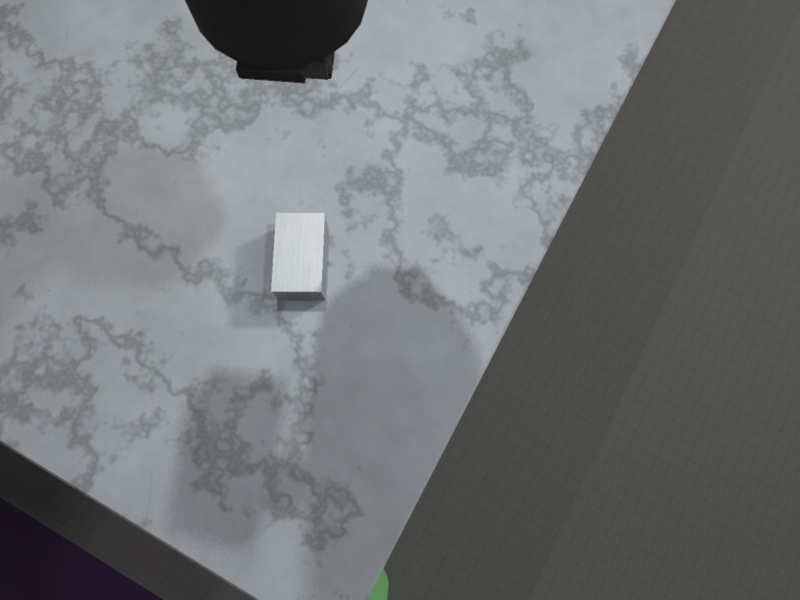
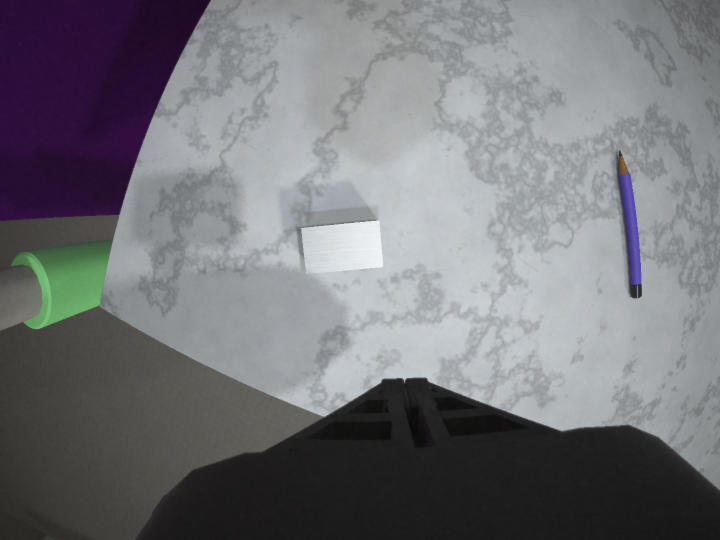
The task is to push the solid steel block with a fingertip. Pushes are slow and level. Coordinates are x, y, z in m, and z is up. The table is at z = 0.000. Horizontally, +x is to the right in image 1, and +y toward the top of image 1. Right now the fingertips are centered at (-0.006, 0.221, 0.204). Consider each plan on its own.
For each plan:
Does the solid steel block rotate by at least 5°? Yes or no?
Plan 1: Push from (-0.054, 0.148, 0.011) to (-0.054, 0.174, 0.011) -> Yes
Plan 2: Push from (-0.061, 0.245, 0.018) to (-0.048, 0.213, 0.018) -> No
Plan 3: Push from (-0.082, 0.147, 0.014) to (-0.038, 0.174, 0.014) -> Yes
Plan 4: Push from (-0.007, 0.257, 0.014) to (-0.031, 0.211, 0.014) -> No
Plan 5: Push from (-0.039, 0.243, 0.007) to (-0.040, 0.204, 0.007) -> No
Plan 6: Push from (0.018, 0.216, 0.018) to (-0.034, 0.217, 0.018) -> Yes
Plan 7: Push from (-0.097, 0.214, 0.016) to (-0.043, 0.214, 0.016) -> Yes
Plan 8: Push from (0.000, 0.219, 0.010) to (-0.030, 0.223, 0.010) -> Yes
